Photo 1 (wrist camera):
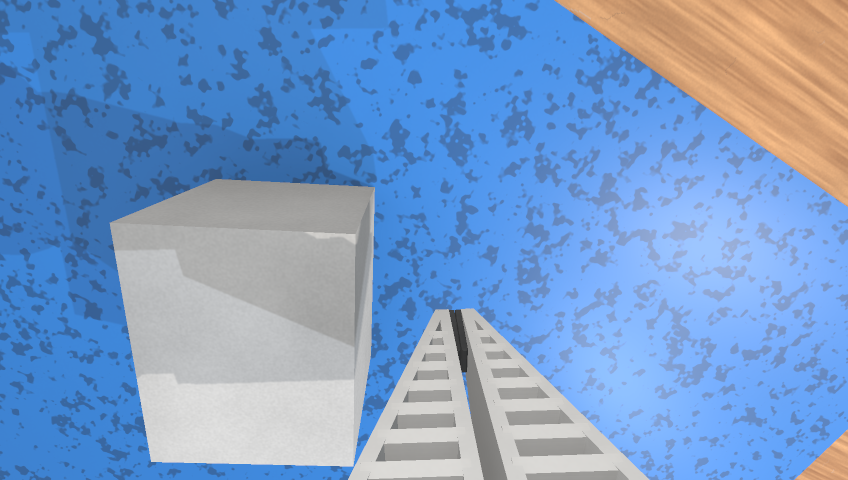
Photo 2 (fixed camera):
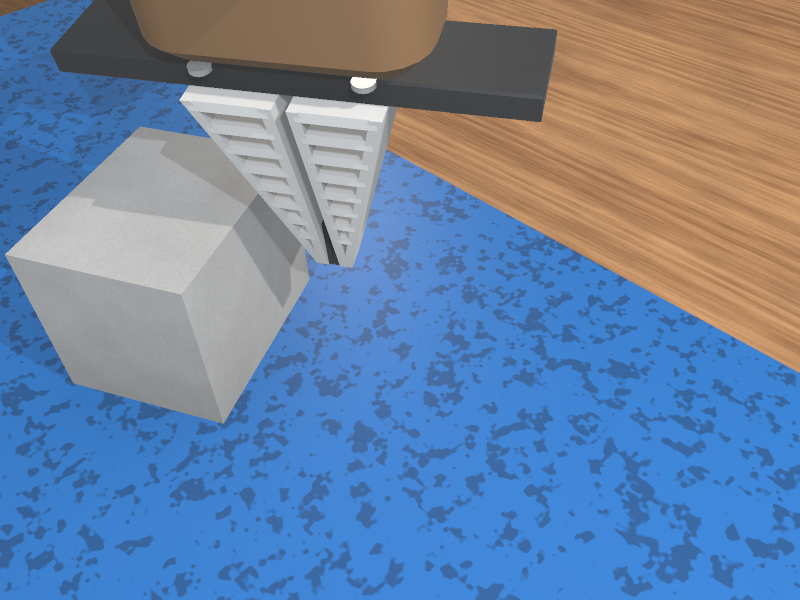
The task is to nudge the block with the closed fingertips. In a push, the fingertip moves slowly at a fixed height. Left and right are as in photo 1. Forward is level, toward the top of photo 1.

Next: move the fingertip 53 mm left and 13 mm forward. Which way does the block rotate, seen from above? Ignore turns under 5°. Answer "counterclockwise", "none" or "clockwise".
counterclockwise

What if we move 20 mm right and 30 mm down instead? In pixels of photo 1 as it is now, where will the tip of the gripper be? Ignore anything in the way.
(507, 275)
